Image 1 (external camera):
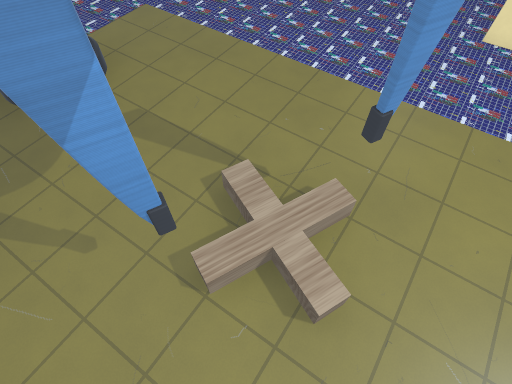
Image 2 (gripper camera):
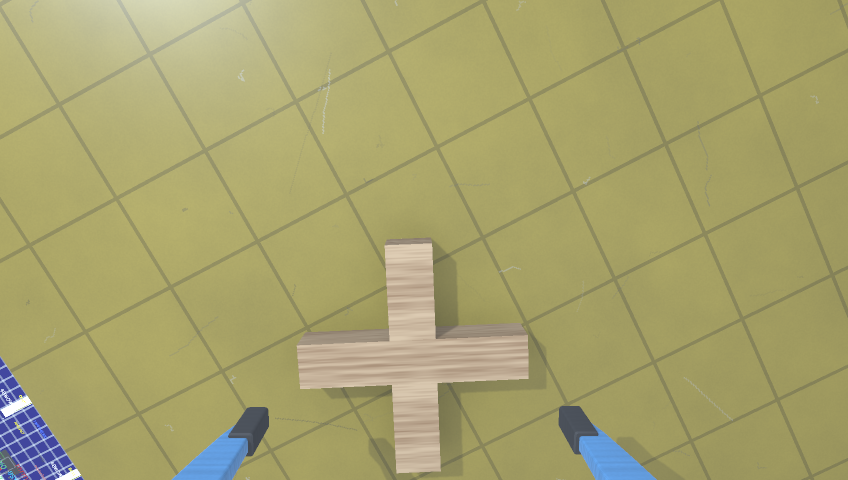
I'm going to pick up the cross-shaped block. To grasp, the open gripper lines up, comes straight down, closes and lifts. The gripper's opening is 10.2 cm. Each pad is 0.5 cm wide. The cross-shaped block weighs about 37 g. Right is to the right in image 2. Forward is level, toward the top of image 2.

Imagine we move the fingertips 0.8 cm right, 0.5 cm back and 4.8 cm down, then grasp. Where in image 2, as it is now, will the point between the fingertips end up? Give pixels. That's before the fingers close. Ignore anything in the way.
[433, 375]

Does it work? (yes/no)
no

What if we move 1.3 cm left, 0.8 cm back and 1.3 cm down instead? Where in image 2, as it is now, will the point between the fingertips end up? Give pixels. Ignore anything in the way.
[379, 420]

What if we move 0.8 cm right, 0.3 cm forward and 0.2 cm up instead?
[436, 412]

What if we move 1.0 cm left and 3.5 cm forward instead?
[384, 321]

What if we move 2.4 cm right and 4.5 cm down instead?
[468, 365]

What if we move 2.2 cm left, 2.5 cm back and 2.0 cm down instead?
[359, 450]

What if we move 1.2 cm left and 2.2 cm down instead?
[383, 389]
